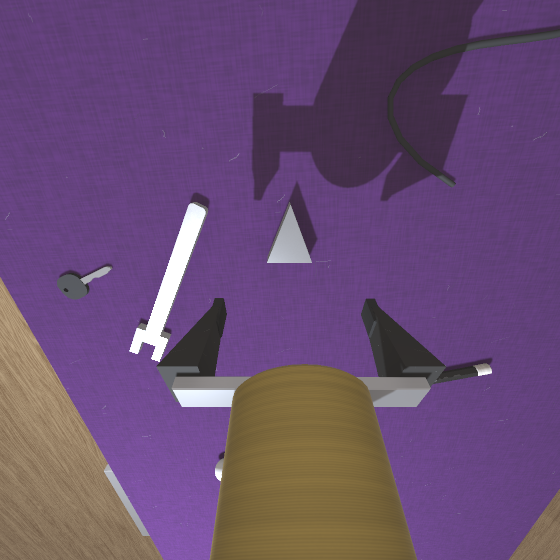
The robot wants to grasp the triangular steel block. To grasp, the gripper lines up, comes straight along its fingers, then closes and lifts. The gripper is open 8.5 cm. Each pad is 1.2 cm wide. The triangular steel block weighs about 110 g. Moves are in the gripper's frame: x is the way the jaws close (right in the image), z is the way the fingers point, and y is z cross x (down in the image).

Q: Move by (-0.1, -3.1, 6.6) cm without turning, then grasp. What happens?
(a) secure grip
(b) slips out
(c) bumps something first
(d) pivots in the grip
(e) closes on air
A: a

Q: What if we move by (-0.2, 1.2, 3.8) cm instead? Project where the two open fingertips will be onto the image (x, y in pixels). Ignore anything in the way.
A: (232, 281) and (343, 282)

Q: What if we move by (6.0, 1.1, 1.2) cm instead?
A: (318, 304) and (442, 305)
